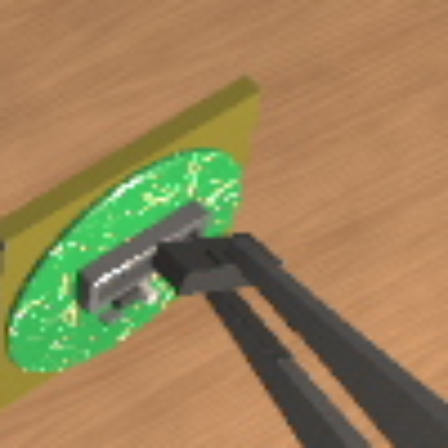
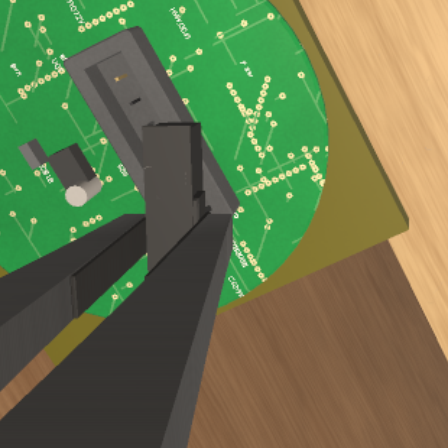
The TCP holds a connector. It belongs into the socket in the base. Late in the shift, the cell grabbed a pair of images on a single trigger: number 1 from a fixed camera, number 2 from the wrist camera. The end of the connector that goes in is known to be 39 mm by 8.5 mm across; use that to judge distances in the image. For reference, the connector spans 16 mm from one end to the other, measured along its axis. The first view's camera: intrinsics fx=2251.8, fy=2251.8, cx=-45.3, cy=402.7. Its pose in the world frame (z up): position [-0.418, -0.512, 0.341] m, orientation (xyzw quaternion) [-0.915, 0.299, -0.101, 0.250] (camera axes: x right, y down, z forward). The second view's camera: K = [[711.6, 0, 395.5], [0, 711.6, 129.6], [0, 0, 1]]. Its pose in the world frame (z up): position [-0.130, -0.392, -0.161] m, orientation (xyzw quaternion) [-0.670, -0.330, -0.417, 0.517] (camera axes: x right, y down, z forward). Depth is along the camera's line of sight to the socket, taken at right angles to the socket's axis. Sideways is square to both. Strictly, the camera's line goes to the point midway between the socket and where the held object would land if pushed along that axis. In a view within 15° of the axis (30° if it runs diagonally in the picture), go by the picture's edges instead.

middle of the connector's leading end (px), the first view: (199, 247)
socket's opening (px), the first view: (149, 265)
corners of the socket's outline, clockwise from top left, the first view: (100, 287), (200, 226), (196, 243), (97, 304)
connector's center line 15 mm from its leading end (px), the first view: (228, 276)
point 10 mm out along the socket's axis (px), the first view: (169, 286)
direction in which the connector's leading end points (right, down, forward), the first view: [-0.53, -0.63, 0.56]
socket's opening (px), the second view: (149, 141)
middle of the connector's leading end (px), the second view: (184, 211)
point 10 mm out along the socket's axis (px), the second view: (132, 154)
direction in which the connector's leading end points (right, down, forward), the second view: [-0.12, -0.11, 0.99]
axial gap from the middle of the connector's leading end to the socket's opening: 4.3 mm
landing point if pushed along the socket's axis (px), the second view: (190, 204)
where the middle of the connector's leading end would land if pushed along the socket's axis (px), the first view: (190, 238)
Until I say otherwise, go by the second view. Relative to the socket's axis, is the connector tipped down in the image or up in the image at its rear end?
up
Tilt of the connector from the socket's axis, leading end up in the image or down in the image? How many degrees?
down, 8°
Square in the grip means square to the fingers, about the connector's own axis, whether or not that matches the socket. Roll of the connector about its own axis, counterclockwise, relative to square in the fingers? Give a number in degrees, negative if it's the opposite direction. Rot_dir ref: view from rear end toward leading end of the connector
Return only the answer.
0
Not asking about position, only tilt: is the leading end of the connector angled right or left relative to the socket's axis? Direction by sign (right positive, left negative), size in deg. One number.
-7
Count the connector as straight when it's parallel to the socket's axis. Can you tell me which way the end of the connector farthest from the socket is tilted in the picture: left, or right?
Right
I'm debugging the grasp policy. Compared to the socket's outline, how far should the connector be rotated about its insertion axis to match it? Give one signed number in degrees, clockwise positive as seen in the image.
-26°
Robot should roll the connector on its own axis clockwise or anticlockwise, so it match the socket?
anticlockwise
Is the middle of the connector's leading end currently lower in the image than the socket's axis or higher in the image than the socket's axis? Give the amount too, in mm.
lower, 14.6 mm
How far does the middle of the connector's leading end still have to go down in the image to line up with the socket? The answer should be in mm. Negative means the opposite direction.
-14.6
